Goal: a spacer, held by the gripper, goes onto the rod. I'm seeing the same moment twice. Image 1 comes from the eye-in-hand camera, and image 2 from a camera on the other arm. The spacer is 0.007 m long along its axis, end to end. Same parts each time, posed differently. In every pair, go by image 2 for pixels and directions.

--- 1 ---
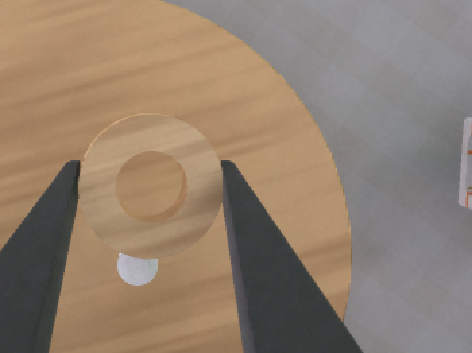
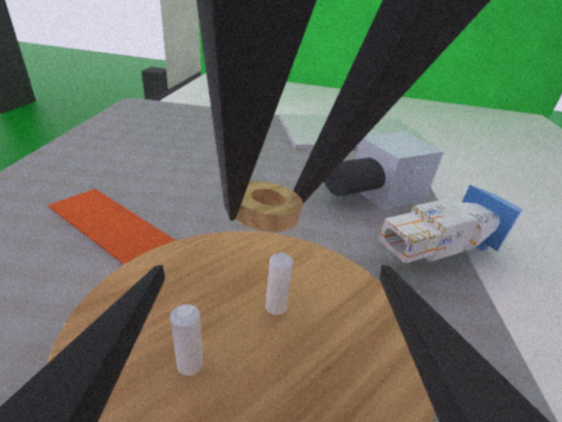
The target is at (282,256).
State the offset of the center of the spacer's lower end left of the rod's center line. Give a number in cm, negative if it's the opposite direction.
0.77
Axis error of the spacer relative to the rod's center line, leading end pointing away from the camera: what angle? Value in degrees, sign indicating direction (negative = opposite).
-3.2
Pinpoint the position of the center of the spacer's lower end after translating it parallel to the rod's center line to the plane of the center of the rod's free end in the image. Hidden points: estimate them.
(264,227)

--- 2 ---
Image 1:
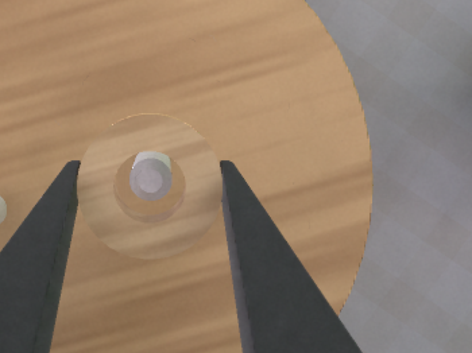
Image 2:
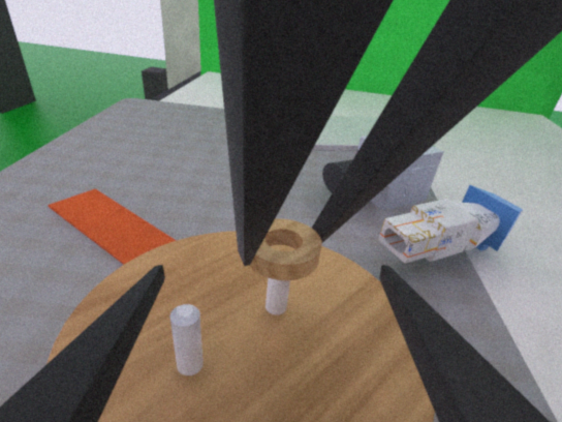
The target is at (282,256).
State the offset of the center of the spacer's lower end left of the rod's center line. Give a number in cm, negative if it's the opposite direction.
0.00
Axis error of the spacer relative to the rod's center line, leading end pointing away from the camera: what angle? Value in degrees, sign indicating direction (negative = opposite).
0.0
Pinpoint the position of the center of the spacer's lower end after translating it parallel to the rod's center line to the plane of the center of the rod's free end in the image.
(282,256)
